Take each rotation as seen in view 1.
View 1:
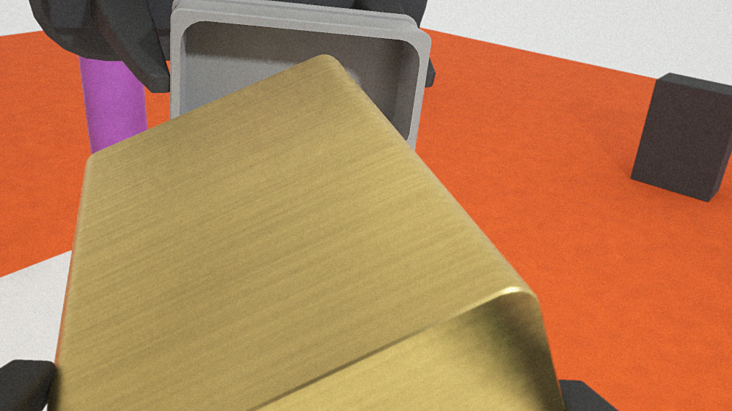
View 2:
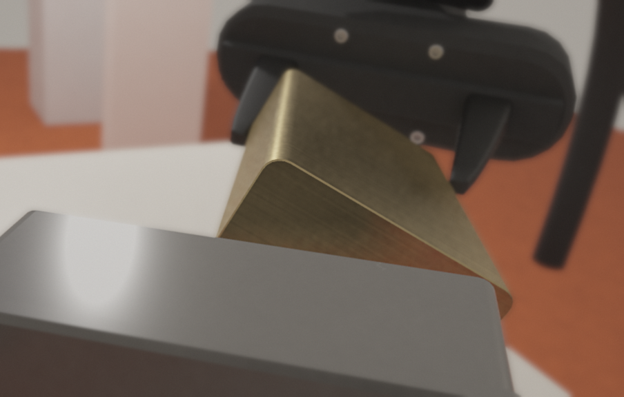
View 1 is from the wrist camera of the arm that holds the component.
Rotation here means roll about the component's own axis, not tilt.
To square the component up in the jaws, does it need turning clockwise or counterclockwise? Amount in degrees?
Clockwise, 24°

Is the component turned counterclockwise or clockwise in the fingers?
Counterclockwise

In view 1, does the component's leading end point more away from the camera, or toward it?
Away
